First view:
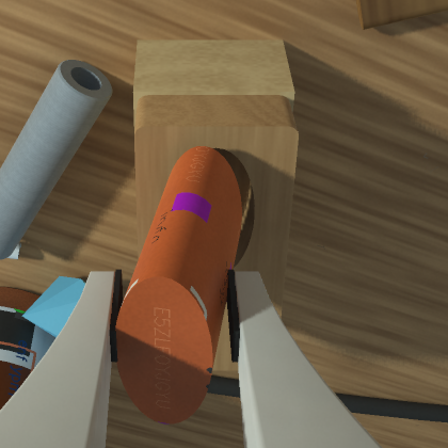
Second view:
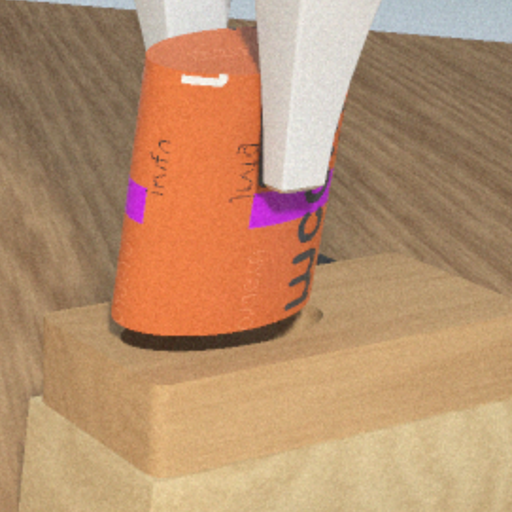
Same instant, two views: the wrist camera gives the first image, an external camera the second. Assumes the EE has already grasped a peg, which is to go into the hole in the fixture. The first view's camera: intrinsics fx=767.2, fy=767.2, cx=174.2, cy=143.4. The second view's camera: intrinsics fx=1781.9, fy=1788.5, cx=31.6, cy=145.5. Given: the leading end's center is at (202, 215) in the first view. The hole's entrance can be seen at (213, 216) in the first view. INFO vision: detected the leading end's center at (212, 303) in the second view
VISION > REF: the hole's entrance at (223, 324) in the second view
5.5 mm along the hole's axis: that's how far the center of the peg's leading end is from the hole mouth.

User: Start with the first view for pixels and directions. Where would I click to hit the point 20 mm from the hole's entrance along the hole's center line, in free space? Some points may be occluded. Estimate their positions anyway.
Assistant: (217, 270)

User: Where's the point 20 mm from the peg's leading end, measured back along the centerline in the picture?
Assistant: (187, 269)

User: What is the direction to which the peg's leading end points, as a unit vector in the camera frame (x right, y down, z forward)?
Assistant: [0.19, -0.50, 0.84]

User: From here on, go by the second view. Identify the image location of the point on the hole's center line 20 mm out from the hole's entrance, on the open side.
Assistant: (227, 210)

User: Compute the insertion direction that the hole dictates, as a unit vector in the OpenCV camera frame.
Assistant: [-0.01, 0.97, 0.24]

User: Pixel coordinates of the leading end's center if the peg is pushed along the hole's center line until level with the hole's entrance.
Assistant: (211, 334)

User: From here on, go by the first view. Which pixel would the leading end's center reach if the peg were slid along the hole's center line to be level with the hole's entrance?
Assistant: (201, 201)

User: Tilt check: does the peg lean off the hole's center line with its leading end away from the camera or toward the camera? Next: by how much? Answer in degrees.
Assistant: away, 1.2 degrees

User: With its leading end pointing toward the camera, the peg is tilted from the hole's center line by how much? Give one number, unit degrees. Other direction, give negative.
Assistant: -1.2

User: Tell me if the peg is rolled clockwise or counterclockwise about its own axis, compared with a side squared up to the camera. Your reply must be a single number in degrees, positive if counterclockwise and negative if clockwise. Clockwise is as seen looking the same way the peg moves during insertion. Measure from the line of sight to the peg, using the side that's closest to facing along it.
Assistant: 11.6

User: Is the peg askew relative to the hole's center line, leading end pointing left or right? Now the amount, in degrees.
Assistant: right, 11.1 degrees

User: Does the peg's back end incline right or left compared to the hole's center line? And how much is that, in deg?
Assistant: left, 11.1 degrees

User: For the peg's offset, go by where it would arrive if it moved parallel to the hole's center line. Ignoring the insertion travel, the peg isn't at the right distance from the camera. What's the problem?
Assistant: It's too close to the camera.

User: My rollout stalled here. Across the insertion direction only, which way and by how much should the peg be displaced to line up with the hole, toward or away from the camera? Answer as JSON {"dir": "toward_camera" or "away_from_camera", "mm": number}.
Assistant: {"dir": "away_from_camera", "mm": 4.7}

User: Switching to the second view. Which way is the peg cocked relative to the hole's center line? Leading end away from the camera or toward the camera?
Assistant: away
